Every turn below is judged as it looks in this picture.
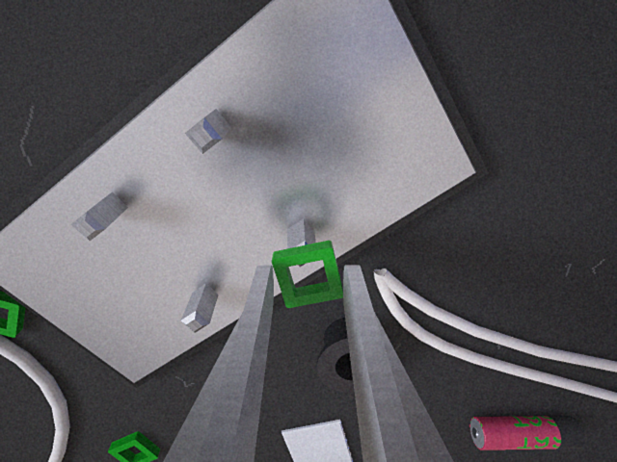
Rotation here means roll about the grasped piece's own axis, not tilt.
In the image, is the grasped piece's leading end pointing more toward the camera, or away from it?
away
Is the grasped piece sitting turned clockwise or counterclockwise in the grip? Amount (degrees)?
counterclockwise, 13.3 deg
